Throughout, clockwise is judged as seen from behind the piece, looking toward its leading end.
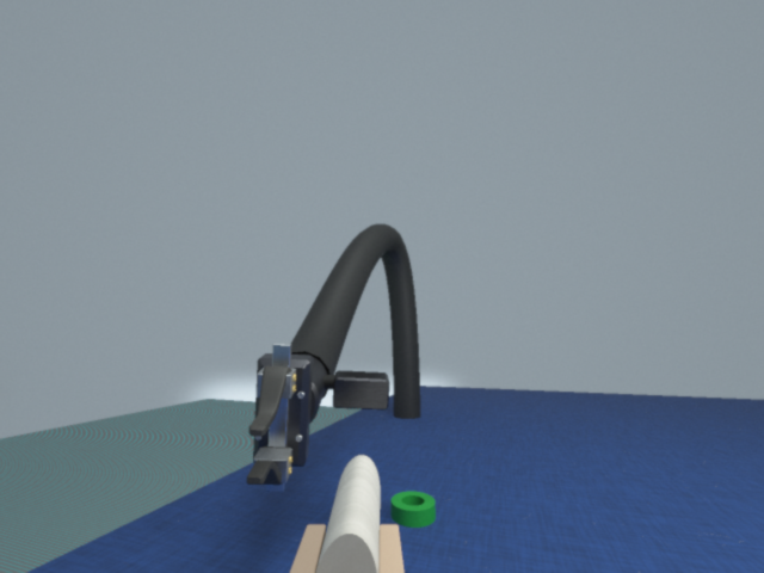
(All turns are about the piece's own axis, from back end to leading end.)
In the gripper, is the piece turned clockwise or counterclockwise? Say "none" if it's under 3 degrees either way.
Clockwise
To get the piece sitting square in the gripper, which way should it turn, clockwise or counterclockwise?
Counterclockwise
